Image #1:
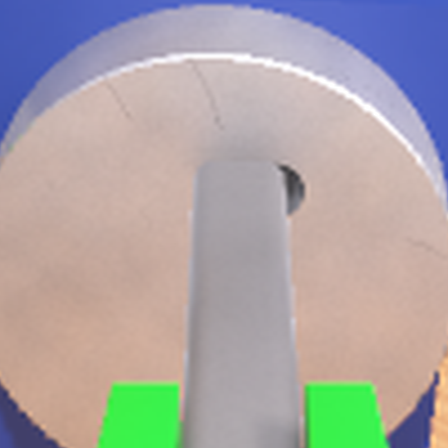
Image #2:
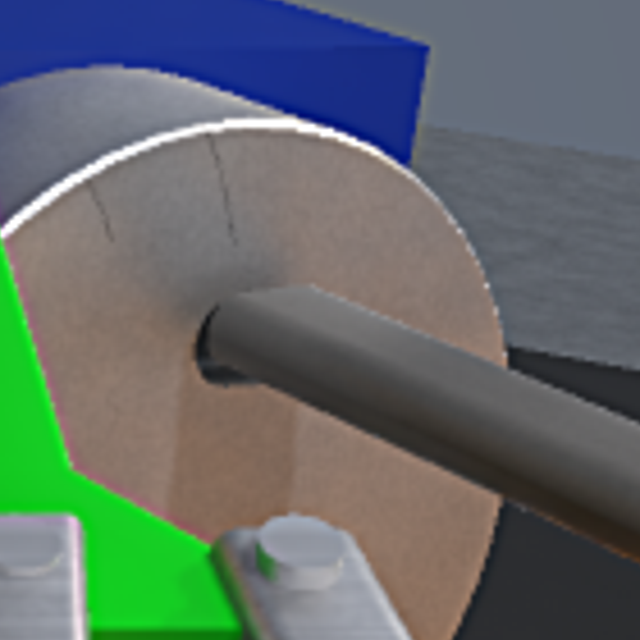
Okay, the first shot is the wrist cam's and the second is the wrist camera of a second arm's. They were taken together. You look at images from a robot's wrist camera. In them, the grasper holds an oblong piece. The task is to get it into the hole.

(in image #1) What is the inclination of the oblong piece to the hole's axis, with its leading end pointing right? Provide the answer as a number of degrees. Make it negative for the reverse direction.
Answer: -2
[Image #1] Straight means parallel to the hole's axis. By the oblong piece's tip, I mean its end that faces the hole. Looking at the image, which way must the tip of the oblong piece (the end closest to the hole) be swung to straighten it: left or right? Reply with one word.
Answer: right
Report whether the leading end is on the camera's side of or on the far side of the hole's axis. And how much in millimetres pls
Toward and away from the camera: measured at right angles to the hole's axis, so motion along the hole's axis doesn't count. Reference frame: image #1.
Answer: 2.4 mm to the camera's side
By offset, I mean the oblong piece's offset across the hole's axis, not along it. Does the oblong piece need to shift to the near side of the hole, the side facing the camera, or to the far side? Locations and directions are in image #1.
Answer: far
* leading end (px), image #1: (239, 181)
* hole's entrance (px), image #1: (252, 190)
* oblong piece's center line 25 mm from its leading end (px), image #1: (239, 253)
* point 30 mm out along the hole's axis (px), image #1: (249, 277)
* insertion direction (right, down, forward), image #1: [0.02, -0.56, 0.83]
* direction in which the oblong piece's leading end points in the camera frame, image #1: [-0.01, -0.56, 0.83]
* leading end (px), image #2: (265, 324)
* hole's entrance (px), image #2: (264, 339)
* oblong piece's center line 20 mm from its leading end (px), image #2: (414, 391)
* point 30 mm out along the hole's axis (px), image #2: (485, 444)
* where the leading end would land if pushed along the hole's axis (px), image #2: (249, 316)
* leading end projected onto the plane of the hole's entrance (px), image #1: (239, 175)
